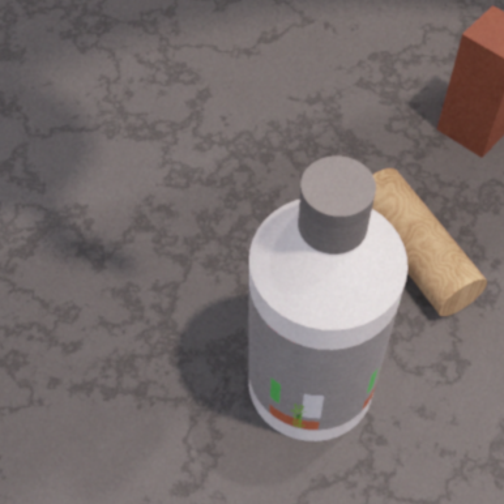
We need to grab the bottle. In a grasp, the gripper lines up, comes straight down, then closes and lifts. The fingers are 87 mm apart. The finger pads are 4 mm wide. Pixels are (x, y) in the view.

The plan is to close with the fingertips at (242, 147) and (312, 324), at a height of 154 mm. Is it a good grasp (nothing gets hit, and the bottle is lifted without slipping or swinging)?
No
